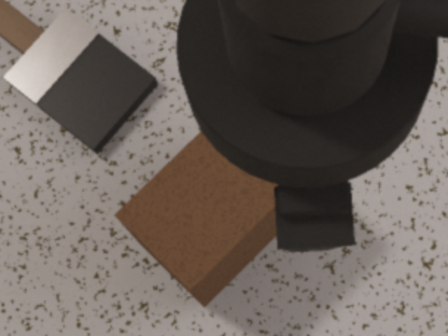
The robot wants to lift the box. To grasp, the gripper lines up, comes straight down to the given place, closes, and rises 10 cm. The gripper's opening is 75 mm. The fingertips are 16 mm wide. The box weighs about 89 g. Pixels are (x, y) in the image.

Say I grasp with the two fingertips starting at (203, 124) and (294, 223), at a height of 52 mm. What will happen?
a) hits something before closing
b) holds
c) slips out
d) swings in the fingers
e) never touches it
b
